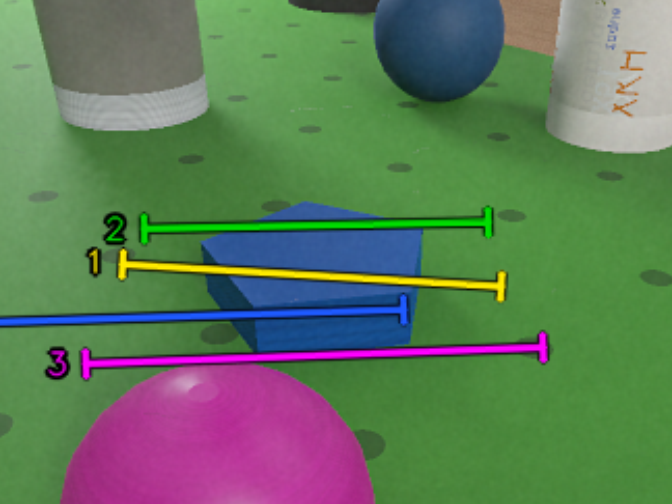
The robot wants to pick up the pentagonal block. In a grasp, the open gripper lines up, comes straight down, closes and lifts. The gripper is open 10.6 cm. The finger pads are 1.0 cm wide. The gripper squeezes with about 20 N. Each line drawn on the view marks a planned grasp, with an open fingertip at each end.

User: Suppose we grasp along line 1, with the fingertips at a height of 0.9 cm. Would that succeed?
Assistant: Yes
